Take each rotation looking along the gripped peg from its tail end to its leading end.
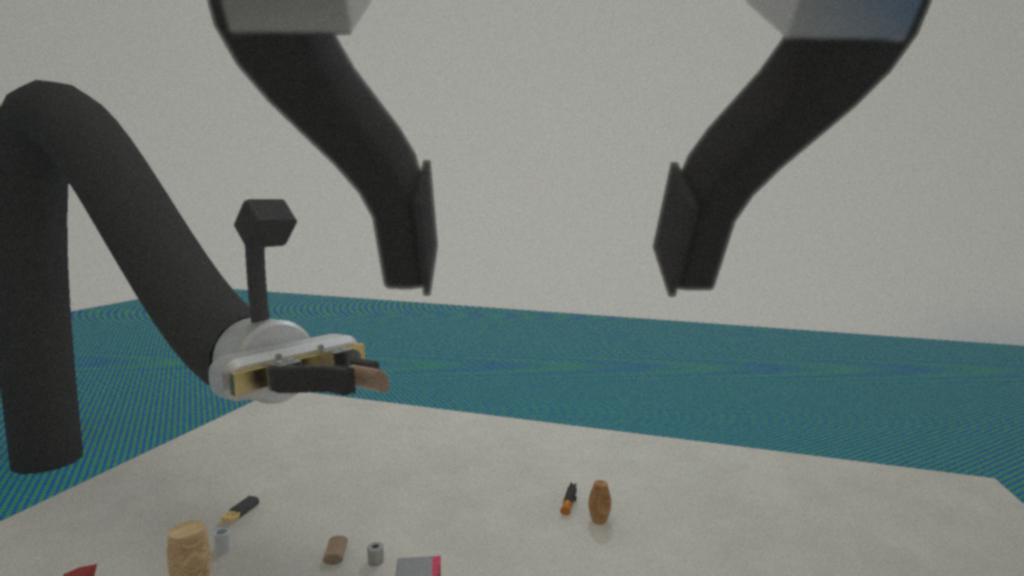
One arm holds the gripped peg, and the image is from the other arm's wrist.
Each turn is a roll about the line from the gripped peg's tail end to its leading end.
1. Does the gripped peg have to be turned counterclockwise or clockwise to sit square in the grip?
Counterclockwise
